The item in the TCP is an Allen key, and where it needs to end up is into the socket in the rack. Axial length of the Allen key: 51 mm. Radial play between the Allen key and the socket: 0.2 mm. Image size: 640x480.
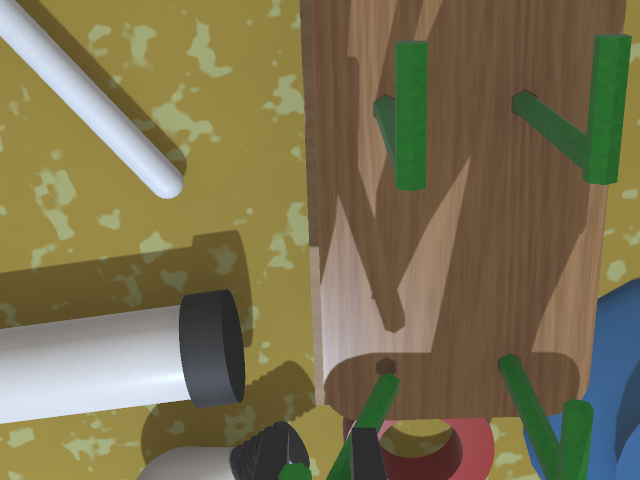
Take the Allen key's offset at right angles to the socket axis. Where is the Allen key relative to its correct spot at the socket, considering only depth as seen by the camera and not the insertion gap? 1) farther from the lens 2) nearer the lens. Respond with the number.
2

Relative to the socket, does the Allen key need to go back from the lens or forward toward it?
Back from the lens, 2.9 mm.

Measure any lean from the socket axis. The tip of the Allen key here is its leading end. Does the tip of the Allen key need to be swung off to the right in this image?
No.

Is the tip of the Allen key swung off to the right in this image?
Yes.
